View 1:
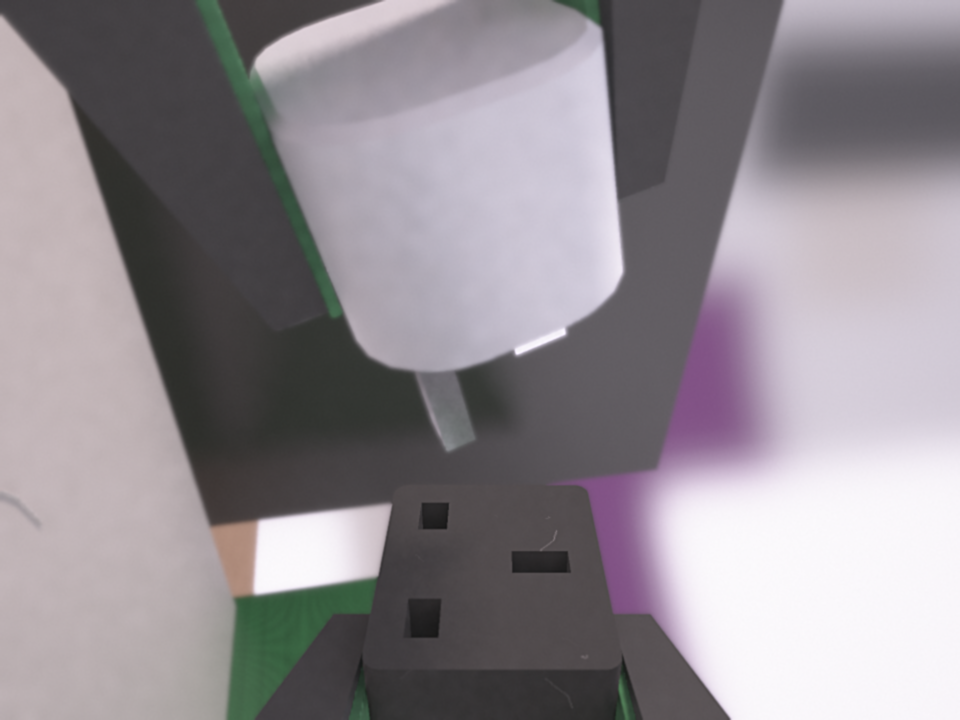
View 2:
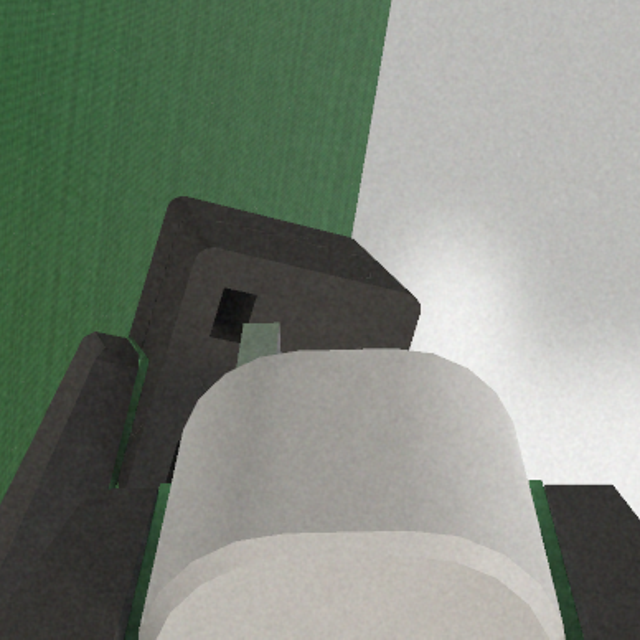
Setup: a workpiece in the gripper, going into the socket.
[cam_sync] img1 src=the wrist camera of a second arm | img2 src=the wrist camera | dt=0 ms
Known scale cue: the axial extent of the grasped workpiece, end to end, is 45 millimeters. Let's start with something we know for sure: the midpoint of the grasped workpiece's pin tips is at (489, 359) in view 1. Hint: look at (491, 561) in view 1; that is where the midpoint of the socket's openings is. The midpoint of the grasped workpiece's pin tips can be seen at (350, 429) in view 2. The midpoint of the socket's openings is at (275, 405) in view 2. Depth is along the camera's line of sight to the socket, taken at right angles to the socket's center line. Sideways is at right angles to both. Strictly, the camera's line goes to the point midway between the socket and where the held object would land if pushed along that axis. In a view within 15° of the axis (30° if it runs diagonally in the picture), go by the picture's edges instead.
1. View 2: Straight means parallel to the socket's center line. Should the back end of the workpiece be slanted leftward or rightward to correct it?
It should be slanted rightward.
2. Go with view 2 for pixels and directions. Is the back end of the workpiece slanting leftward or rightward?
It slants leftward.
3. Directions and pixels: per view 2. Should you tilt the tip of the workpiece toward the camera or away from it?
away
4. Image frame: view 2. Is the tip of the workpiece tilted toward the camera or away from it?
toward
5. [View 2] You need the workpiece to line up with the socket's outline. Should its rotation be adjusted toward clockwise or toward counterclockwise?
It should be adjusted toward clockwise.
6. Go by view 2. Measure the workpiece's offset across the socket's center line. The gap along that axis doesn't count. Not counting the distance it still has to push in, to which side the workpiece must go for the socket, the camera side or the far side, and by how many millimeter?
To the far side, 7 mm.
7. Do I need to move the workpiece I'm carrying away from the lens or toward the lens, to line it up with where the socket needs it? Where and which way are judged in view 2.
I need to move it away from the lens.
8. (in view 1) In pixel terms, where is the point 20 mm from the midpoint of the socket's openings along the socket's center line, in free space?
(490, 451)
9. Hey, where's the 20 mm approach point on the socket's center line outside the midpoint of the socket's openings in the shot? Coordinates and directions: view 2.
(308, 468)
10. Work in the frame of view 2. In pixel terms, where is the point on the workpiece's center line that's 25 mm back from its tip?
(352, 585)
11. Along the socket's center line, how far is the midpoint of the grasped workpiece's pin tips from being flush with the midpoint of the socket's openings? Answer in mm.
30 mm
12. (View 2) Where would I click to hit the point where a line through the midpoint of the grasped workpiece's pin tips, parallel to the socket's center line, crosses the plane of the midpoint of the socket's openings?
(293, 341)
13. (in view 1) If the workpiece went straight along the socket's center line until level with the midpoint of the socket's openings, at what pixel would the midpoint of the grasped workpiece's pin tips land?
(490, 522)
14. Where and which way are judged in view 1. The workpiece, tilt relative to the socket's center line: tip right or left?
Right
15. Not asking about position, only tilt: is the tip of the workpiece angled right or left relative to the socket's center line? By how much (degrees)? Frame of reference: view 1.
Right, 10.9 degrees
